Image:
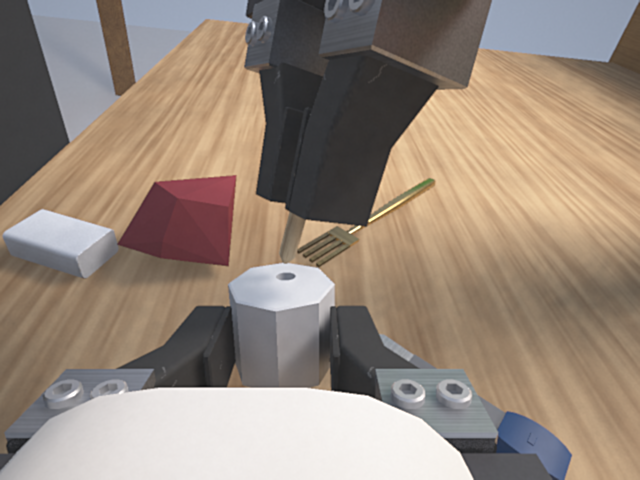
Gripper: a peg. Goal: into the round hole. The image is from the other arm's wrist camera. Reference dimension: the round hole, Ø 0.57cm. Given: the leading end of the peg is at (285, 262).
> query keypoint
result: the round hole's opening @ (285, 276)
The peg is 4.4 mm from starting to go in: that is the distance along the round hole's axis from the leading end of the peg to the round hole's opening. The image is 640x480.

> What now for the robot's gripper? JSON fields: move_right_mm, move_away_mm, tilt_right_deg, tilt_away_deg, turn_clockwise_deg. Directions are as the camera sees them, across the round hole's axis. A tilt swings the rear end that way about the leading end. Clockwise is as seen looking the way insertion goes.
{"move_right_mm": 0.1, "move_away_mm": 0.0, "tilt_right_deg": -14, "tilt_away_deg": 14, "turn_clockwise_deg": 0}
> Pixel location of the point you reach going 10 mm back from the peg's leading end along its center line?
(293, 233)
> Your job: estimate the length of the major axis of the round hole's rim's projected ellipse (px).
20
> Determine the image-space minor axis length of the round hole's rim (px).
8
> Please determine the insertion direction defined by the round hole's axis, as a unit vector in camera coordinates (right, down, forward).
[0.00, 0.94, 0.34]
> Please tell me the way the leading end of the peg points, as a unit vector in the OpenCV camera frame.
[-0.26, 0.82, 0.52]
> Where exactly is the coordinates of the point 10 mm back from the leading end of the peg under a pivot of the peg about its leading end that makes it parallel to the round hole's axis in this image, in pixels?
(284, 228)
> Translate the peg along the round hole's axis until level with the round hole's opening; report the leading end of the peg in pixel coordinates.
(285, 276)
